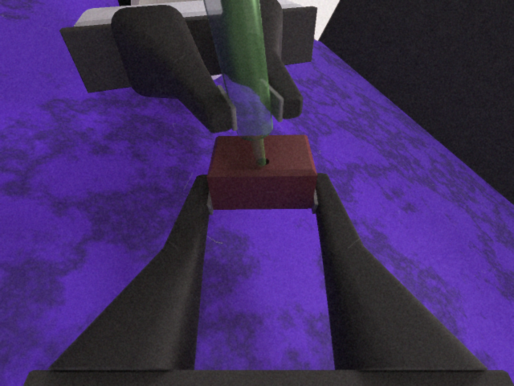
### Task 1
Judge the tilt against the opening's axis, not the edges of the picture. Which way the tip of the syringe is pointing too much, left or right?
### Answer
It points too much to the right.
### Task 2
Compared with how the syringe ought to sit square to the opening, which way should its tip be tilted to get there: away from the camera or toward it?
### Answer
Toward it
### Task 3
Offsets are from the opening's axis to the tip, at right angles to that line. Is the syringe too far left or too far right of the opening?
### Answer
left
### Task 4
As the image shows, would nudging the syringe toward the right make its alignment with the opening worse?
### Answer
No
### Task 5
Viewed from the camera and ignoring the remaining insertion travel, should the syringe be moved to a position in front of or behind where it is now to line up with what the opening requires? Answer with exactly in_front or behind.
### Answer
behind
